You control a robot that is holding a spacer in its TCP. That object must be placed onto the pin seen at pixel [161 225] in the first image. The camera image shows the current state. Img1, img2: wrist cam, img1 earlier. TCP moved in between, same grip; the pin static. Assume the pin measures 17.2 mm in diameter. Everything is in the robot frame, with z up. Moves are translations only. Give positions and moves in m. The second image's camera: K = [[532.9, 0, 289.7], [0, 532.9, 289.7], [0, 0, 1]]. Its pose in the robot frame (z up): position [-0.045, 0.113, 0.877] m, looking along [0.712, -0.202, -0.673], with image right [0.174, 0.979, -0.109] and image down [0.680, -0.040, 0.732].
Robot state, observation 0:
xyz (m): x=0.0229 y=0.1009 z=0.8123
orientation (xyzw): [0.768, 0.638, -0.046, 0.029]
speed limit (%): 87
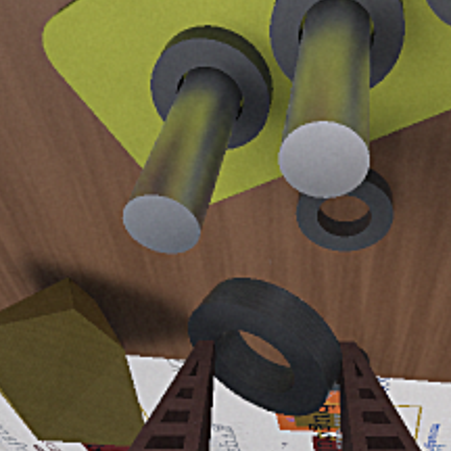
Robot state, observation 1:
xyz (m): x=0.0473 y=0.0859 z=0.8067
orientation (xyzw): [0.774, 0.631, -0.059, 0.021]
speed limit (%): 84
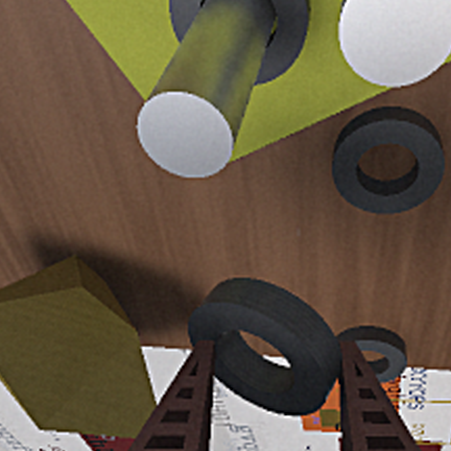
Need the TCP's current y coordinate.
0.0859 m
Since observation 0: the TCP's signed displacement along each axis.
x=0.0244 y=-0.0150 z=-0.0056
